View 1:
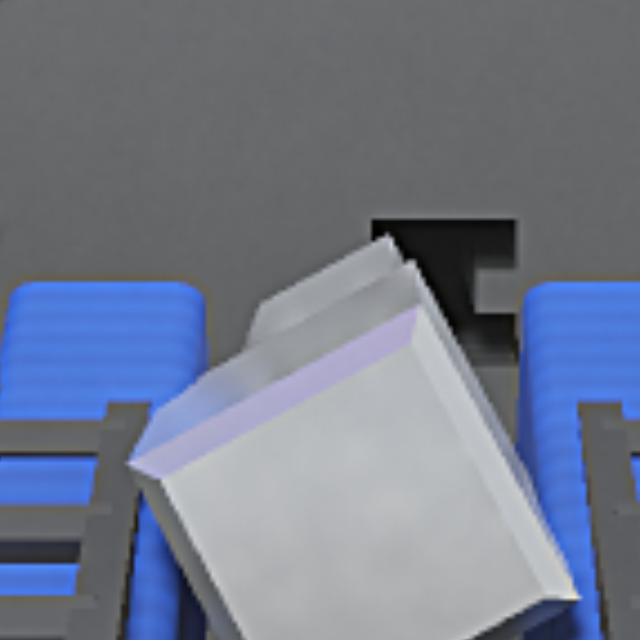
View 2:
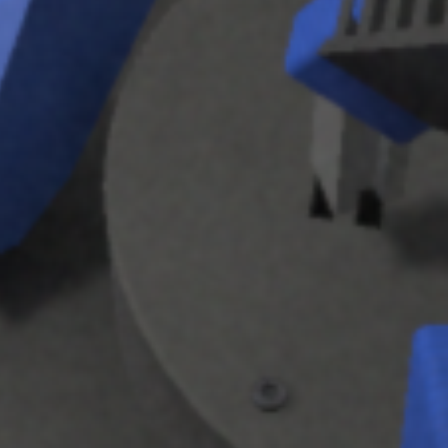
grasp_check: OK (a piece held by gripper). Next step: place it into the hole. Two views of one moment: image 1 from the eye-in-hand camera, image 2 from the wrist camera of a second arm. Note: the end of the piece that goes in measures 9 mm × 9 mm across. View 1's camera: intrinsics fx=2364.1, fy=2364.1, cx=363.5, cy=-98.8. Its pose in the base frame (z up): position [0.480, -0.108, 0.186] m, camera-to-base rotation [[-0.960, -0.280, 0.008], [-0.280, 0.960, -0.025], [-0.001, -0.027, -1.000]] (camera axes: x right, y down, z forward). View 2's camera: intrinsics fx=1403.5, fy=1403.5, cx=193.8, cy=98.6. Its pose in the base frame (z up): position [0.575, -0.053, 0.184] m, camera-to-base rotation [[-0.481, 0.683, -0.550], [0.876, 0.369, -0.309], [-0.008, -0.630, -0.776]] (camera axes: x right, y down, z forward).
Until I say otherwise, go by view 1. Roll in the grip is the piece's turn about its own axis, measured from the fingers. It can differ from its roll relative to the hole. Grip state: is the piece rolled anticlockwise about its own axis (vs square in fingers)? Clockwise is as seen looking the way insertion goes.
yes
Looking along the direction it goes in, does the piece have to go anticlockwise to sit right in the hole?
No
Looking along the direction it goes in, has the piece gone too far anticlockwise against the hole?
Yes
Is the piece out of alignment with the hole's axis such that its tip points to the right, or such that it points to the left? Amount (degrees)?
right, 0.1 degrees
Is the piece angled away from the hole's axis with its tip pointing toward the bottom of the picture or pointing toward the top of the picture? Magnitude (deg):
down, 1.4 degrees
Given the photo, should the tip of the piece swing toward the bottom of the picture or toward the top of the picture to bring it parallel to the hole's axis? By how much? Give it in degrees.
up, 1.4 degrees
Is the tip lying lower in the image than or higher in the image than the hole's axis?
lower
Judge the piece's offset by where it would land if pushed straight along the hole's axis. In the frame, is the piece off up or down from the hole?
down
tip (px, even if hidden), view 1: [359, 332]
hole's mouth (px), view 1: [444, 292]
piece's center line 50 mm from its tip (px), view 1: [354, 492]
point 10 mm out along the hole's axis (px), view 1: [450, 314]
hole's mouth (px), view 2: [348, 194]
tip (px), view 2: [356, 182]
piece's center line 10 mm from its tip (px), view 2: [361, 134]
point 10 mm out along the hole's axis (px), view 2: [354, 149]
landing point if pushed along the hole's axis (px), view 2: [349, 229]
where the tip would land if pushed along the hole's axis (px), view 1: [359, 307]
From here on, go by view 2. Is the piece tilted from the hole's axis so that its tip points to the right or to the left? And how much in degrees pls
right, 1.4 degrees
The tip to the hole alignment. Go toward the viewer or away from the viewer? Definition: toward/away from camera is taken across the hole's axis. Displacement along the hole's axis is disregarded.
away
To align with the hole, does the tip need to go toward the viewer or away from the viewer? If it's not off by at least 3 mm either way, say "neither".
away
